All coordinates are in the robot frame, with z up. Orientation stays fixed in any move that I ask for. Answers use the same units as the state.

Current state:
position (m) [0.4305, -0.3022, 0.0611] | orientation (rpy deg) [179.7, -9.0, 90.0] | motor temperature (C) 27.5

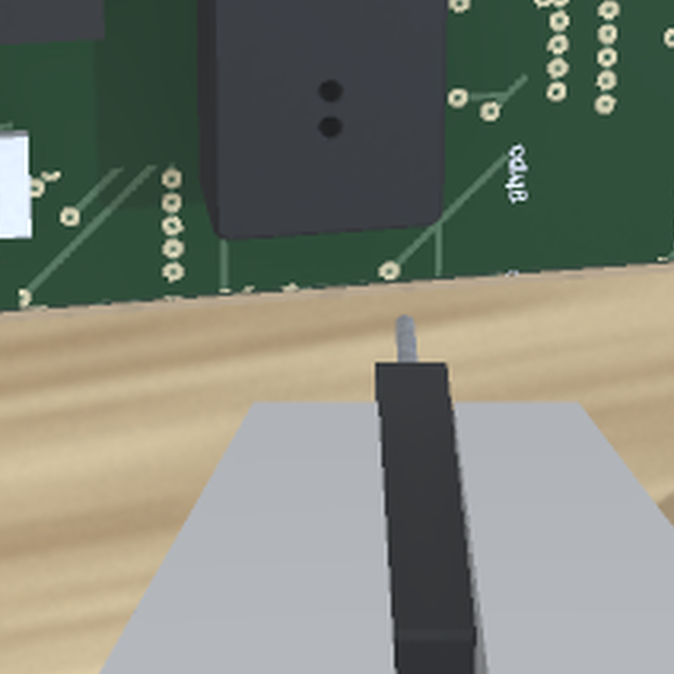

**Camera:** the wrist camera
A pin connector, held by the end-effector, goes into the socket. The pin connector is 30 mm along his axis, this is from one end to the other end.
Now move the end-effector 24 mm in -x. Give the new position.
[0.4065, -0.3022, 0.0611]
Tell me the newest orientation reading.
[179.7, -9.0, 90.0]
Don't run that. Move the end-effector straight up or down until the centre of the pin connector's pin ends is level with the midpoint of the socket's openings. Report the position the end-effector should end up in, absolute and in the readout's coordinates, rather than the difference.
[0.4305, -0.3022, 0.0273]
